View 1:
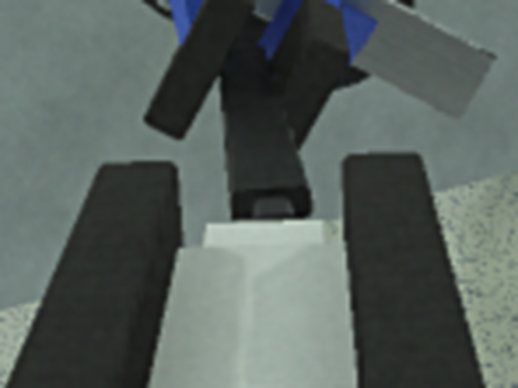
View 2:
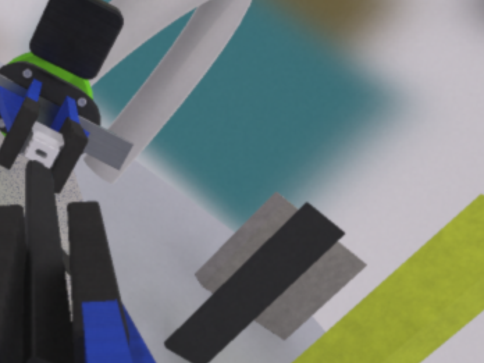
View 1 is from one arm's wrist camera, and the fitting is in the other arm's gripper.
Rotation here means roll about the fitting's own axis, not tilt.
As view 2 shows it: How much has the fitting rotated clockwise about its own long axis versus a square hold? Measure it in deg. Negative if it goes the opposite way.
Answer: 31

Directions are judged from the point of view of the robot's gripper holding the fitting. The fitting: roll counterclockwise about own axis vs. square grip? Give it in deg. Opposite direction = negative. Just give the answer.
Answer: -31

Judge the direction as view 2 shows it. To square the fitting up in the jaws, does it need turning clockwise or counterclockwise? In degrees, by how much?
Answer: Counterclockwise, 31 deg
